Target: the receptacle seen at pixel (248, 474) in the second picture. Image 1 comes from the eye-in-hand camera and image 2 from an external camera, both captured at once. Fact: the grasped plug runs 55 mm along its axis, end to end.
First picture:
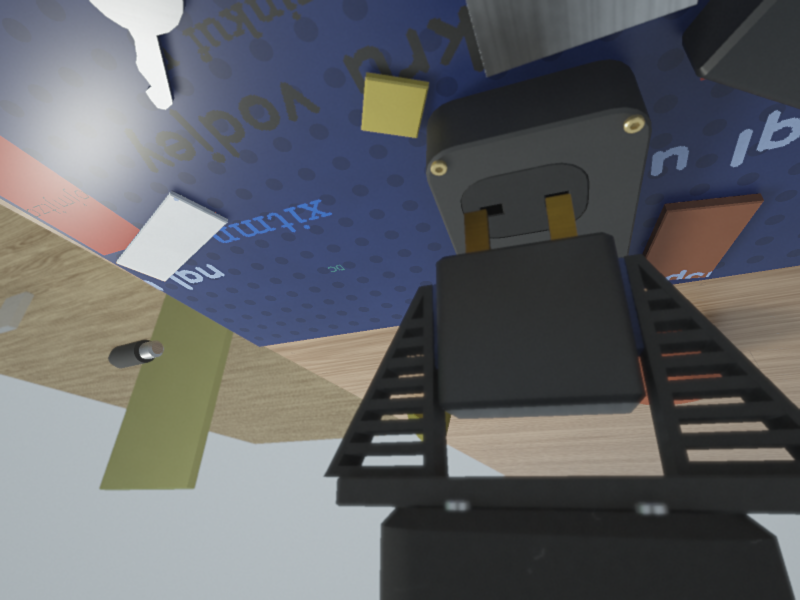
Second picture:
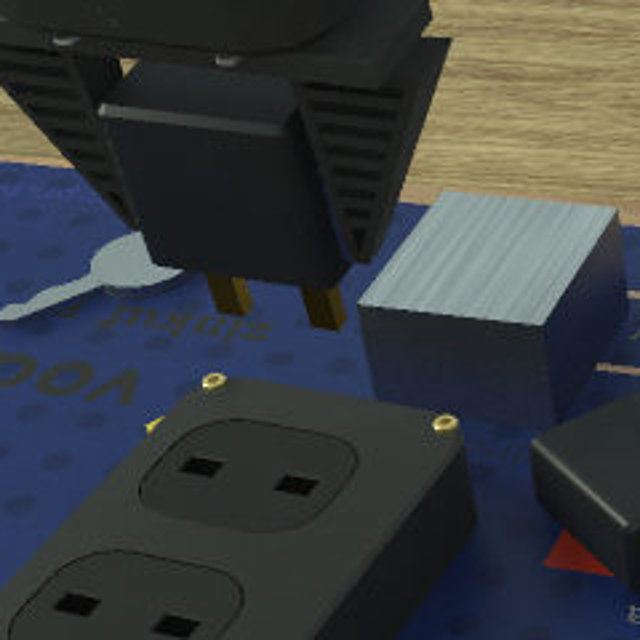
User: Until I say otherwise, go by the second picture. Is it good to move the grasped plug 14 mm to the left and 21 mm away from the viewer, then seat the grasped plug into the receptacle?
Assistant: No. That move goes the wrong way. Tilt the grasped plug's back end 4° to the right and 5° away from the viewer, pivoting on its tip. Move the grasped plug 14 mm to the left and 21 mm toward the viewer. Then slide it straight in.
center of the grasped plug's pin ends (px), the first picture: [515, 206]
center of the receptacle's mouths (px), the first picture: [523, 205]
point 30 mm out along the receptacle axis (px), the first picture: [533, 278]
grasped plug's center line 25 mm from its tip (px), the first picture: [524, 289]
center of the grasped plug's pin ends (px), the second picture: [283, 318]
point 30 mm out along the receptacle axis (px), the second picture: [219, 350]
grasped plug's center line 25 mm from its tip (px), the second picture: [251, 219]
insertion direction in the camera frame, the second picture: [0.08, 0.79, 0.60]
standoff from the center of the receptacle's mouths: 21 mm
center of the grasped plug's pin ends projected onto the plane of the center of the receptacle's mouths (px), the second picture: [301, 403]
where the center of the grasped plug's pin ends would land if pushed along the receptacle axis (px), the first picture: [509, 152]
